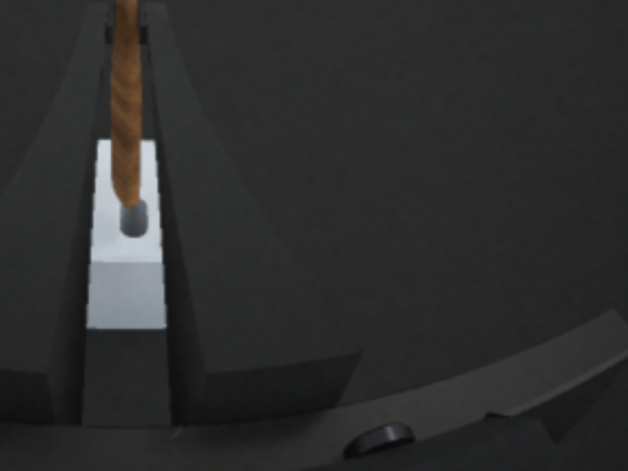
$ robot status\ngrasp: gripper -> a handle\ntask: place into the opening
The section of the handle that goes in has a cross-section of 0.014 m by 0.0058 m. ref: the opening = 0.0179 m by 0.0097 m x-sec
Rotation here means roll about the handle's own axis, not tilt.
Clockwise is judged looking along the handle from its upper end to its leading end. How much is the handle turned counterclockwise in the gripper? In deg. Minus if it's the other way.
24
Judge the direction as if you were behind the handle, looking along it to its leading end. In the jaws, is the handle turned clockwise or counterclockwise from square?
counterclockwise
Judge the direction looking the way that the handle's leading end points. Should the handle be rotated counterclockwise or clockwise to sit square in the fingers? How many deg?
clockwise, 24 degrees
